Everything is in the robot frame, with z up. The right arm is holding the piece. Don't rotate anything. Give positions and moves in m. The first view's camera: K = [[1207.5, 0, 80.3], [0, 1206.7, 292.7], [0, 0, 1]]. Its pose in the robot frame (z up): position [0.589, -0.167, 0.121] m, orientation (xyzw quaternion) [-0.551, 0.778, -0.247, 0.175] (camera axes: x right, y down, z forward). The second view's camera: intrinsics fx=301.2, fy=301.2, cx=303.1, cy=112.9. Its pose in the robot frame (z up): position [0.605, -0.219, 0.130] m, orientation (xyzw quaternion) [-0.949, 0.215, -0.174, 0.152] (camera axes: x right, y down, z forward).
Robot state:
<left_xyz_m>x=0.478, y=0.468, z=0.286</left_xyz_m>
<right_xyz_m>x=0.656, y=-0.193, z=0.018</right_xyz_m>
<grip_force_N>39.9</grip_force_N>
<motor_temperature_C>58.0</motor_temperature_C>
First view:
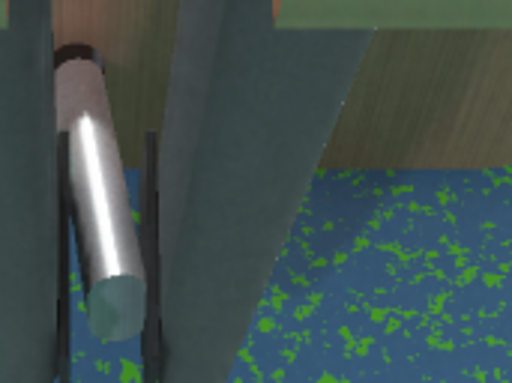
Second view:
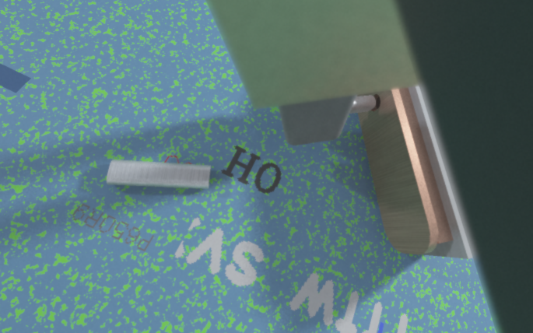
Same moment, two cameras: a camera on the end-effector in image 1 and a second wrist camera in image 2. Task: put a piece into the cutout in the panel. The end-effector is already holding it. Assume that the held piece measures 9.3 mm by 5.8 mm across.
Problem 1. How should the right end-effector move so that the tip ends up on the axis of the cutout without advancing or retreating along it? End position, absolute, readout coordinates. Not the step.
x=0.656, y=-0.193, z=0.018

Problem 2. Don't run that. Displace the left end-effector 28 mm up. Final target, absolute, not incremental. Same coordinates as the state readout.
x=0.478, y=0.468, z=0.314
